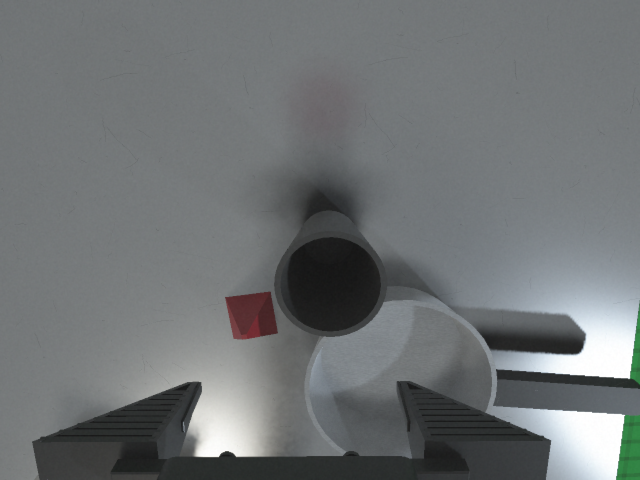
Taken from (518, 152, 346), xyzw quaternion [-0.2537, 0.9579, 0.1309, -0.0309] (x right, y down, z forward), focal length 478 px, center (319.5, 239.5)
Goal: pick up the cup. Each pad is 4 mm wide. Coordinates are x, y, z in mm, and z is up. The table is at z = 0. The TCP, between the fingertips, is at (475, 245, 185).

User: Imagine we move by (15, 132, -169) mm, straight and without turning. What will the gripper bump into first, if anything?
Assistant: Nothing

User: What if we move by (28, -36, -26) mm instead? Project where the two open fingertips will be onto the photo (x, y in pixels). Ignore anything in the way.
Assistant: (193, 252) and (374, 251)

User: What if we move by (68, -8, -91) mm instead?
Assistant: (137, 225) and (273, 224)

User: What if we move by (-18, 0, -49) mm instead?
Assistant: (261, 346) and (414, 345)

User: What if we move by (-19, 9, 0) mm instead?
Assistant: (234, 425) and (424, 425)

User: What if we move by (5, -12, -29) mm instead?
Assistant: (220, 323) and (391, 323)

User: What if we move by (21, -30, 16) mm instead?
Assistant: (172, 315) and (398, 314)

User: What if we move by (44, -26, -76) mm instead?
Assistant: (182, 225) and (327, 224)
